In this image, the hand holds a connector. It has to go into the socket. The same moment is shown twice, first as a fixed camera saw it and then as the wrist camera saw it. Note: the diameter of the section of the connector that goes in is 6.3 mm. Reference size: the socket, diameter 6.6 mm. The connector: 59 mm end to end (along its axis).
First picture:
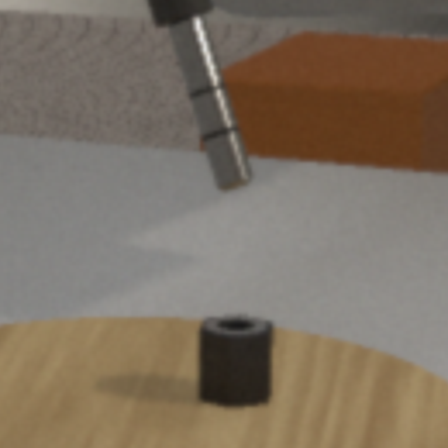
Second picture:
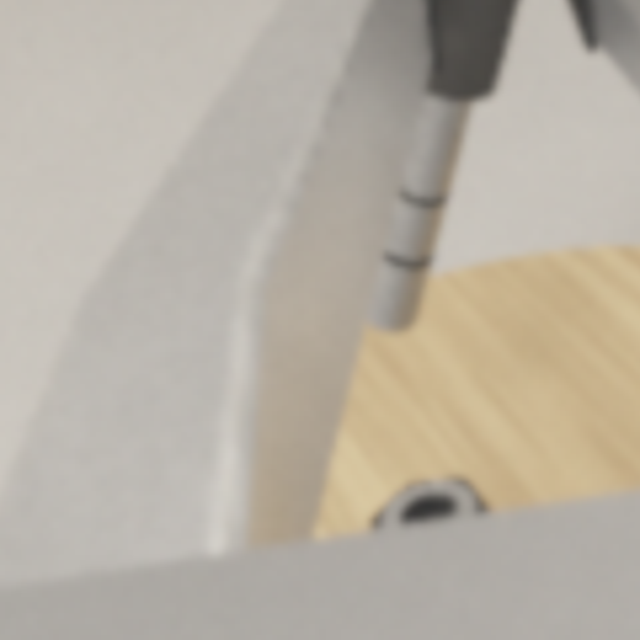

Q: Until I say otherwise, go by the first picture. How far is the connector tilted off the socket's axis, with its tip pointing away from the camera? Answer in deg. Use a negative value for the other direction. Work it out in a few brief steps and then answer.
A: If it were straight, the connector would be seen about 76° from end-on
It's seen about 93° from end-on
Its back end leans 93 - 76 = 17° away from the camera, so its tip points towards the camera
Final answer: -17
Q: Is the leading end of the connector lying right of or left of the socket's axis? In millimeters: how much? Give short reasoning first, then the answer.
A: Tip at x=236, y=188, socket at x=235, y=325
Gap along the axis ≈ 24.0 mm
Pushed straight in, it lands at x=235, y=325
Its miss has a component of 0.3 px left
Scale that way ≈ 5.97 px/mm
Offset = 0.3 / 5.97 = 0.1 mm
Final answer: 0.1 mm left
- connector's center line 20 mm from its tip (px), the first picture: x=201, y=74
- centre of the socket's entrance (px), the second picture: x=428, y=512
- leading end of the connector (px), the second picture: x=387, y=320
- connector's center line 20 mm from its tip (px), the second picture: x=427, y=160
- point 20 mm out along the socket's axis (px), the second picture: x=393, y=353
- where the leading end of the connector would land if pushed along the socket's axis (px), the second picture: x=429, y=511
